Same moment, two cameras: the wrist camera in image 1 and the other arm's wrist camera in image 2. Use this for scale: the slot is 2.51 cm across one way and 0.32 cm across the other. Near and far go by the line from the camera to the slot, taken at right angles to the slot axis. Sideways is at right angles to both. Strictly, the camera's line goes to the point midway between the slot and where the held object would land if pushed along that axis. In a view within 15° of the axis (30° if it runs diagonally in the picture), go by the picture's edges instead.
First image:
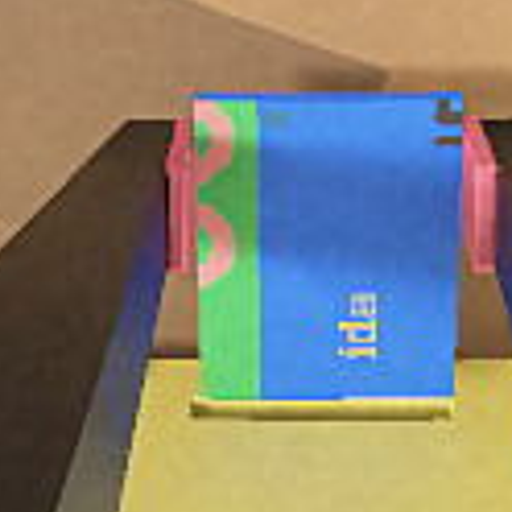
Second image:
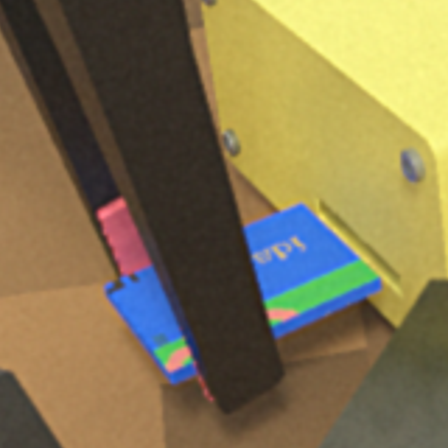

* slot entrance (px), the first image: (322, 409)
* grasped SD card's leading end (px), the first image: (327, 394)
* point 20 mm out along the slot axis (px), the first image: (322, 233)
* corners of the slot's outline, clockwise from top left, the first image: (194, 399), (449, 400), (451, 417), (192, 416)
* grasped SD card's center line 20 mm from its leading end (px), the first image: (328, 215)
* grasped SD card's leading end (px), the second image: (341, 244)
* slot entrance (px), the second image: (357, 244)
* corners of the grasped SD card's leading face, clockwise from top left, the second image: (302, 202), (381, 276), (382, 289), (304, 214)
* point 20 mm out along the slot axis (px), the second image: (233, 298)
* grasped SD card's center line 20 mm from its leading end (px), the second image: (216, 298)
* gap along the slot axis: 2.3 mm
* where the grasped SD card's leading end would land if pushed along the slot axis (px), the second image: (354, 238)
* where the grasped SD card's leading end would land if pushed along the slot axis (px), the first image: (327, 413)

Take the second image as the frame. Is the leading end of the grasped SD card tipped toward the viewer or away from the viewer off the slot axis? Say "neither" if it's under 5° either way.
neither

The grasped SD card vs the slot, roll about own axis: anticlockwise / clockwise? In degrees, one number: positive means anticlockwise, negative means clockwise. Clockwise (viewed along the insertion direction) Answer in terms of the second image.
1

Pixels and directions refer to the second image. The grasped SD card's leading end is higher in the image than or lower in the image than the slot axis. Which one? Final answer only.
higher

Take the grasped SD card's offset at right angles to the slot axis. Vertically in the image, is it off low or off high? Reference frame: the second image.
High
